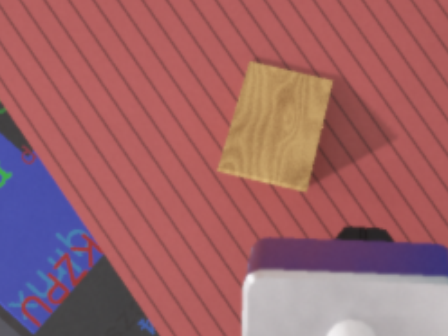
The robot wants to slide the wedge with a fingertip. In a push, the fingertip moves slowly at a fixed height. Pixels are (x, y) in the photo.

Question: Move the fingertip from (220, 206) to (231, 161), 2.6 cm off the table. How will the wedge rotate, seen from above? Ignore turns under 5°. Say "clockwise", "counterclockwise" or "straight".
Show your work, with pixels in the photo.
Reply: In the photo, it goes mostly up.
The center of mass is at (274, 139).
The push's line passes left of the center of mass.
Pushing up, left of the center of mass, turns it clockwise.
Answer: clockwise
